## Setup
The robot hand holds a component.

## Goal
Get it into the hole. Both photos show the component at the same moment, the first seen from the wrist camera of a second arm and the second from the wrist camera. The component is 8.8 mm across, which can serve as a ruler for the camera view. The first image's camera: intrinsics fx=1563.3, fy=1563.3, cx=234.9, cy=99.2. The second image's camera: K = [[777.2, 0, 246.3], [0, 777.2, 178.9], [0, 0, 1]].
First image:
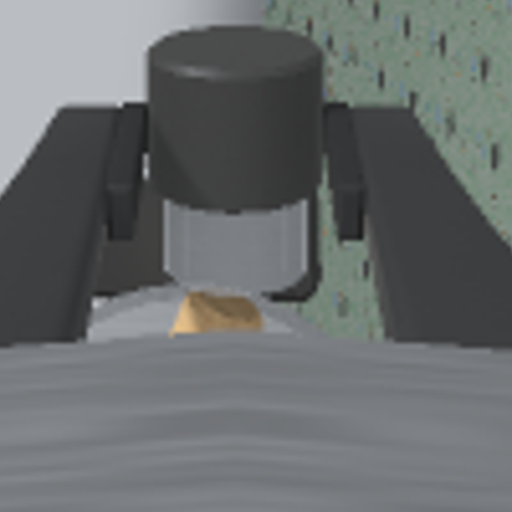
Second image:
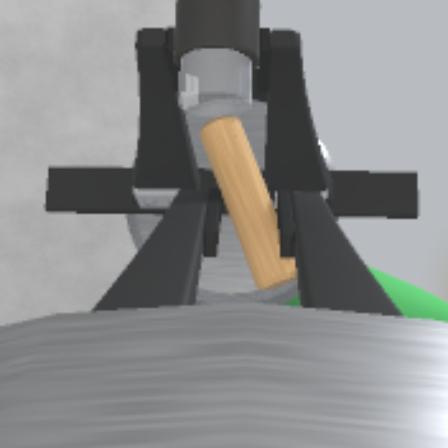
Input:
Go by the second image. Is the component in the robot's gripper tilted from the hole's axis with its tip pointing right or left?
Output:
left
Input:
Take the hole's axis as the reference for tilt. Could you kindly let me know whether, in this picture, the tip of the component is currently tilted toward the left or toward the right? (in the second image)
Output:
The tip is tilted toward the left.
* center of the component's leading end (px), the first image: (228, 303)
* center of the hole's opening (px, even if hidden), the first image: (235, 268)
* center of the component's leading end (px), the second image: (218, 123)
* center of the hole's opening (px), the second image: (214, 105)
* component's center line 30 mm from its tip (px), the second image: (270, 258)
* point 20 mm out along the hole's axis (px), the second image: (211, 200)
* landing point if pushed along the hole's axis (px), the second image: (218, 109)
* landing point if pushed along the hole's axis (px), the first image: (228, 274)
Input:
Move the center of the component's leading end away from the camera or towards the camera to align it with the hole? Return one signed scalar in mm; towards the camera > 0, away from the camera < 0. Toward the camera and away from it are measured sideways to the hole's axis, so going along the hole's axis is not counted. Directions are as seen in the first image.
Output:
-1.7
